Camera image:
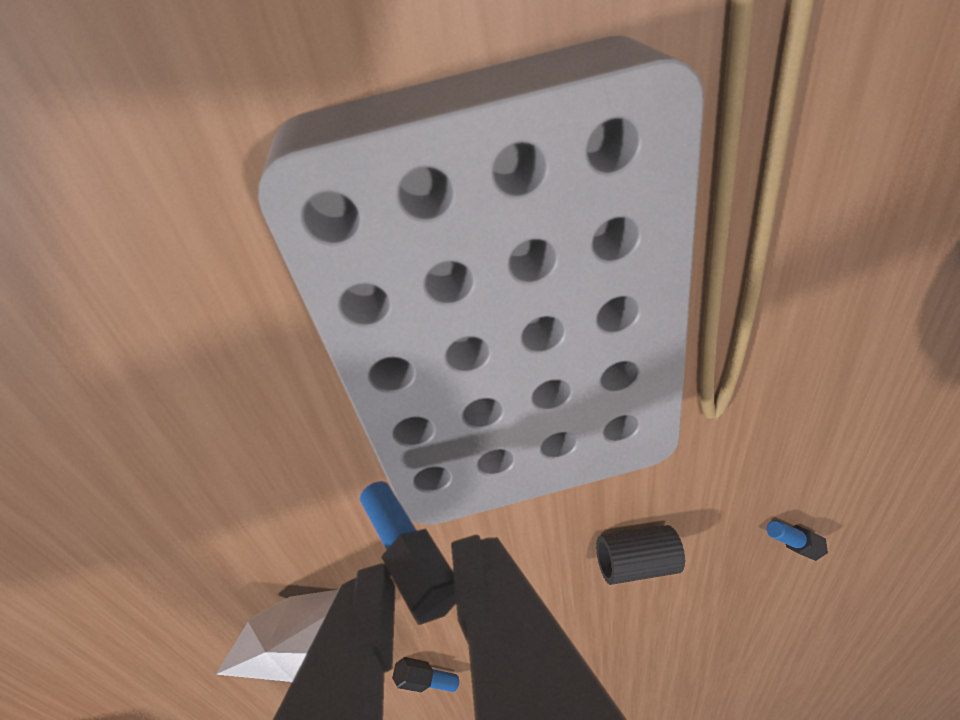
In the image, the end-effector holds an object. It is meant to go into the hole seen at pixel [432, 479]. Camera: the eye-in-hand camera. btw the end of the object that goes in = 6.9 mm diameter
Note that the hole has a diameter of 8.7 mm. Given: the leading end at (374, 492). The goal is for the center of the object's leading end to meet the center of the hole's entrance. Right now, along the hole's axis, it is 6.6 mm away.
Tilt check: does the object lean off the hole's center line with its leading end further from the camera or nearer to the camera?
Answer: further

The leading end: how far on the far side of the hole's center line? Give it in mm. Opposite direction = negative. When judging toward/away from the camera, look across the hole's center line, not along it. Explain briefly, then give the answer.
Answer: Leading end at (374, 492), hole at (432, 479)
Gap along the axis ≈ 6.6 mm
Pushed straight in, it lands at (372, 468)
Its miss has a component of 18.6 px nearer to the camera
Scale that way ≈ 2.86 px/mm
Offset = 18.6 / 2.86 = 6.5 mm
Answer: -6.5

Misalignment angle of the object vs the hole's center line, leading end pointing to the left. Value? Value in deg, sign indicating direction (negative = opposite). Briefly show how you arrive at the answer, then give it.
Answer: Leading end at (374, 492)
30 mm back along its center line: (438, 603)
If it were straight, that would be at (380, 629)
The difference has a component of 60.7 px to the right
At about 5.76 px/mm, that's 60.7 / 5.76 = 10.5 mm
Its back end leans asin(10.5 / 30) = 20° that way, so its leading end points to the left
Answer: 20
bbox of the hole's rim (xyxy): [414, 467, 450, 491]
